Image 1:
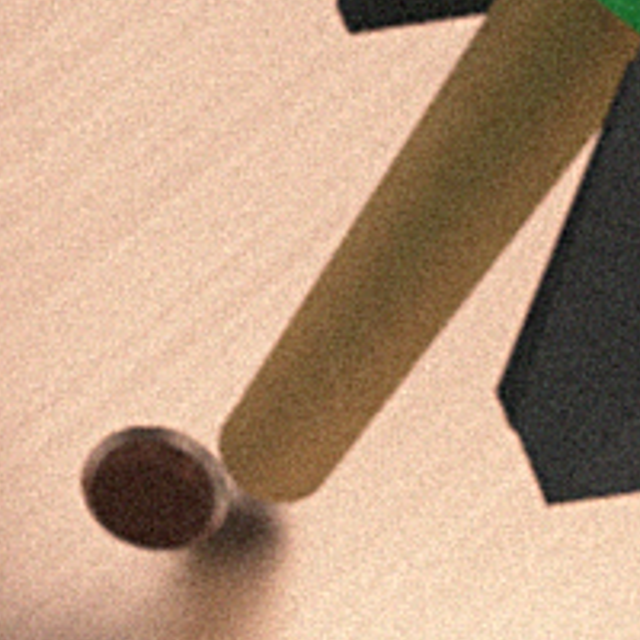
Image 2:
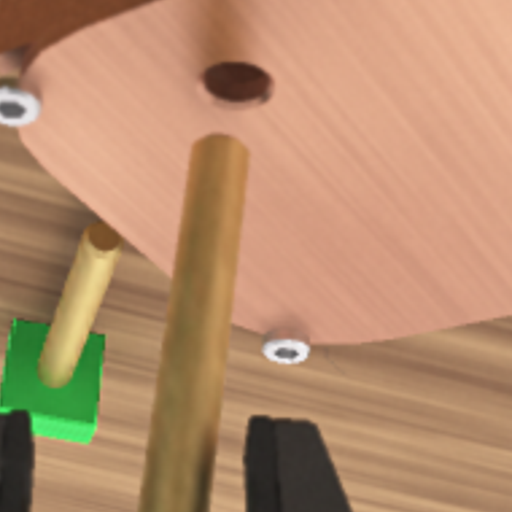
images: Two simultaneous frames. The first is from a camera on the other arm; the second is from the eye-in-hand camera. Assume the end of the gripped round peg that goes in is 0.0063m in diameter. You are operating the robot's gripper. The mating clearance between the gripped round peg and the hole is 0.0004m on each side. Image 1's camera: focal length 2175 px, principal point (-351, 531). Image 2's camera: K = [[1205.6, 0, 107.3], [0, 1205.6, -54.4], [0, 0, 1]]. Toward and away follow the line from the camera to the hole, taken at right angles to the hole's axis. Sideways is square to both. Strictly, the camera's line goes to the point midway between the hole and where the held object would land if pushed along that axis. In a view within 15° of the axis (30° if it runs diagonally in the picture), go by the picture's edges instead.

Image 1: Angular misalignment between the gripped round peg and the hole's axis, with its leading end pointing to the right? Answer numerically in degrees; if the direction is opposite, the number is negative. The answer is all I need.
-5.8
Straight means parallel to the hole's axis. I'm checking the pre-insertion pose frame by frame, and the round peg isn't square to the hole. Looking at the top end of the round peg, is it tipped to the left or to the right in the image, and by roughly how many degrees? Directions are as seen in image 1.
To the right, about 5.8°
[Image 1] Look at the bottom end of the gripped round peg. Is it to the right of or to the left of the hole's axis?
Right
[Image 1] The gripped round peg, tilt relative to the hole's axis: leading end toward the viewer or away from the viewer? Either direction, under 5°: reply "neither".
neither
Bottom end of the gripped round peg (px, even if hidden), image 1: (269, 458)
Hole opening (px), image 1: (154, 487)
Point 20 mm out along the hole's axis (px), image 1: (232, 280)
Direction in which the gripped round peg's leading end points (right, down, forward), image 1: [-0.07, 0.43, 0.90]
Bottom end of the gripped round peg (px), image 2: (221, 145)
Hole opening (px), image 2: (235, 86)
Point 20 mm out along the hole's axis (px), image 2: (230, 253)
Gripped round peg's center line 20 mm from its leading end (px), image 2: (198, 321)
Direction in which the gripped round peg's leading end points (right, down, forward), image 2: [0.17, -0.75, 0.63]
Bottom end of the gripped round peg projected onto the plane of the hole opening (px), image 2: (222, 116)
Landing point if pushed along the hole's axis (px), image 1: (253, 494)
